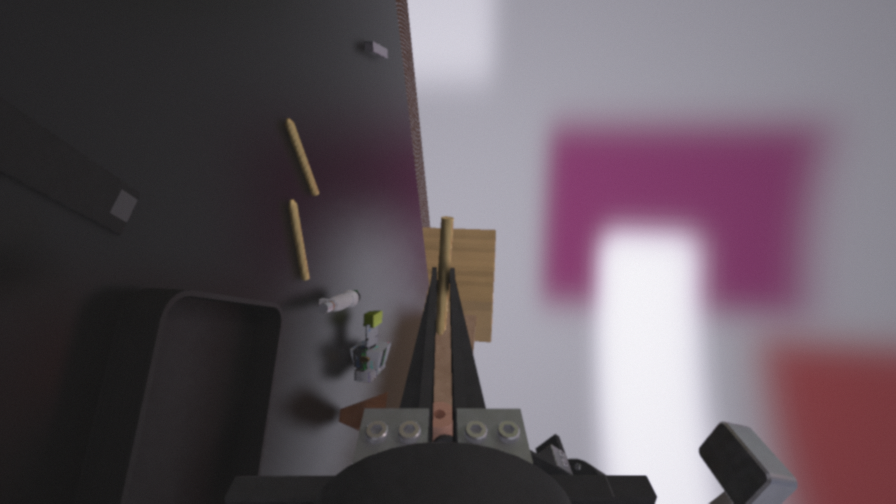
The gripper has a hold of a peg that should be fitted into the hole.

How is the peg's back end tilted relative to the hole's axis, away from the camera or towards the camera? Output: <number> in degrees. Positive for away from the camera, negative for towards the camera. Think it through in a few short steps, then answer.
If it were straight, the peg would be seen about 53° from end-on
It's seen about 60° from end-on
Its back end leans 60 - 53 = 7° away from the camera, so its leading end points towards the camera
Answer: 7
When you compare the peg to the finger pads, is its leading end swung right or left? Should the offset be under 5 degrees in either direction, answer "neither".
neither
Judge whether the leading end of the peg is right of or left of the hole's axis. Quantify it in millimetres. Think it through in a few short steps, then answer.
Leading end at (439, 334), hole at (439, 414)
Gap along the axis ≈ 58.8 mm
Pushed straight in, it lands at (439, 416)
Its miss has a component of 0.2 px right
Scale that way ≈ 1.69 px/mm
Offset = 0.2 / 1.69 = 0.1 mm
Answer: 0.1 mm right
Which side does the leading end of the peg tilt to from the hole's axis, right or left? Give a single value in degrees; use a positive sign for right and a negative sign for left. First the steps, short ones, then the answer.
Leading end at (439, 334)
50 mm back along its center line: (445, 243)
If it were straight, that would be at (439, 247)
The difference has a component of 6.1 px right
At about 2.08 px/mm, that's 6.1 / 2.08 = 2.9 mm
Its back end leans asin(2.9 / 50) = 3° that way, so its leading end points left
Answer: -3
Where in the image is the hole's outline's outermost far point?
(439, 409)
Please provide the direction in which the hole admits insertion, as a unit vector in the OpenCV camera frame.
[-0.01, 0.91, 0.42]
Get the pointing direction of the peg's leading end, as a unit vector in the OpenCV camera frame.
[-0.07, 0.95, 0.31]
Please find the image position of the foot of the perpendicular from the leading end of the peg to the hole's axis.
(439, 332)
